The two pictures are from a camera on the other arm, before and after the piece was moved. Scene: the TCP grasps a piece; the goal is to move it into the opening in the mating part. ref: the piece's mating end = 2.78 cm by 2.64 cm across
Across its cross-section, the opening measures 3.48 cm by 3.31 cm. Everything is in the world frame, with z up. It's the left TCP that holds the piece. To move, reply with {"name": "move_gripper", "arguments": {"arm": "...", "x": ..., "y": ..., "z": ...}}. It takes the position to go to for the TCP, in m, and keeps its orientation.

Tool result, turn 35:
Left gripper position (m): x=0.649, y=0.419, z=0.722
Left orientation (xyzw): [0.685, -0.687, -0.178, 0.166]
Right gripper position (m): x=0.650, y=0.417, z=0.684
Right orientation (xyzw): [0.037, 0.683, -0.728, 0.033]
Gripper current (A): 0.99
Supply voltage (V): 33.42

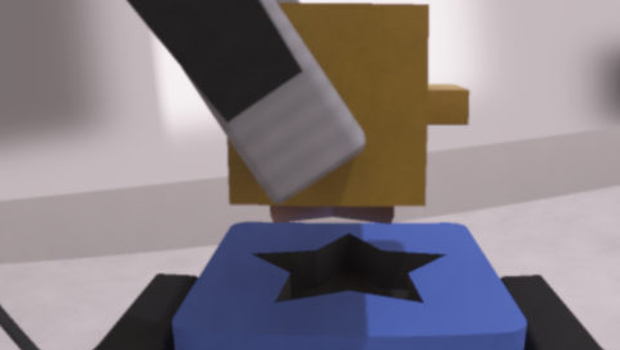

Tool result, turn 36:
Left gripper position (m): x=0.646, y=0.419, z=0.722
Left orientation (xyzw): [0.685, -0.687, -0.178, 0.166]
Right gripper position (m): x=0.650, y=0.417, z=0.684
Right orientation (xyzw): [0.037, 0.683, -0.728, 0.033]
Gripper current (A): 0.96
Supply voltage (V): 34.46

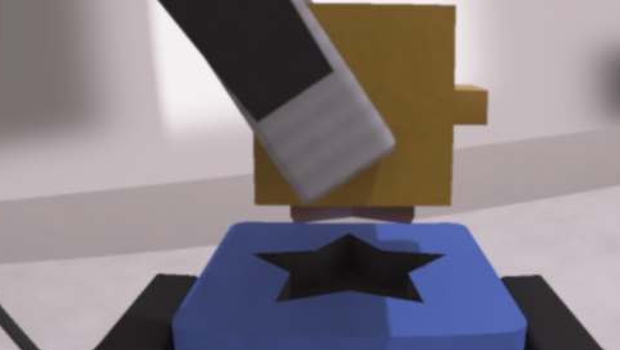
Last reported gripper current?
0.96 A
